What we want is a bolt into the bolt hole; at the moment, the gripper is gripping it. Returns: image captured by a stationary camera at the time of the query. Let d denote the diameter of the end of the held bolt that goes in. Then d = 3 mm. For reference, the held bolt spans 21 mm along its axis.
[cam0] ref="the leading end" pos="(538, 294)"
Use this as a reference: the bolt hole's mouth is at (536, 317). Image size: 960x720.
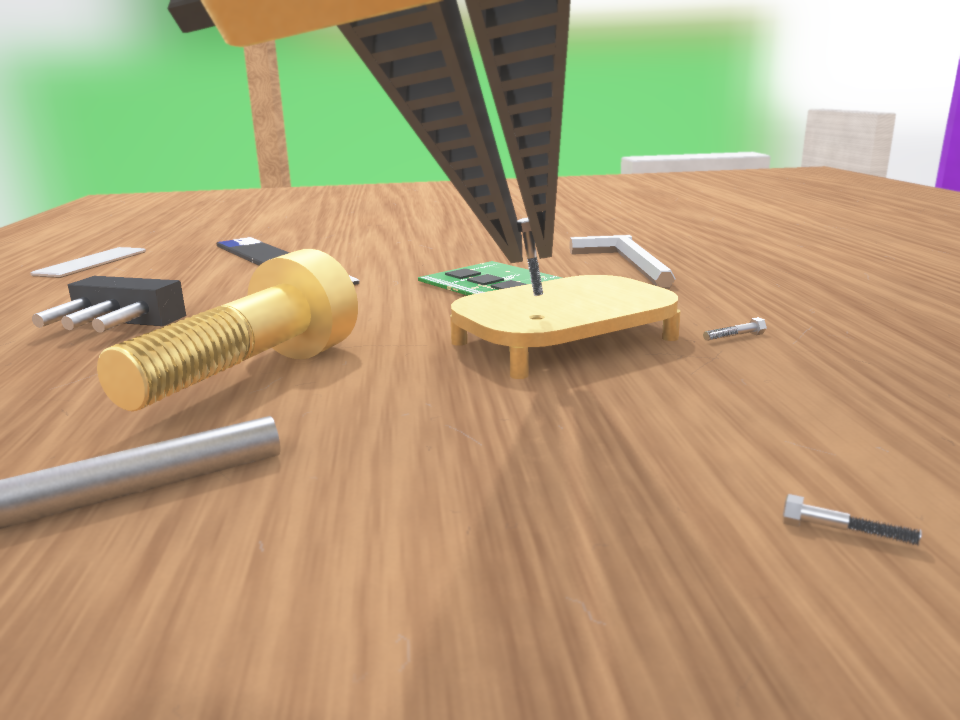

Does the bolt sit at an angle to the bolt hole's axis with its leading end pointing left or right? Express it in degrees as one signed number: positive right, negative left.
+10

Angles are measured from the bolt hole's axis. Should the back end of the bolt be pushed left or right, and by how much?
Right, 10°
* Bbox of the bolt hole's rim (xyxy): [530, 315, 542, 319]
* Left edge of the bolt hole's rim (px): (530, 317)
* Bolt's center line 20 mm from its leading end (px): (526, 224)
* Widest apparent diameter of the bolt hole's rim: 12 px
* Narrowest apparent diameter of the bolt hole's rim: 4 px
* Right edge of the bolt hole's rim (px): (542, 317)
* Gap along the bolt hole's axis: 6.6 mm
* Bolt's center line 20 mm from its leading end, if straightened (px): (538, 222)
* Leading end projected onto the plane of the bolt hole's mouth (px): (538, 317)
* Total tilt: 10°
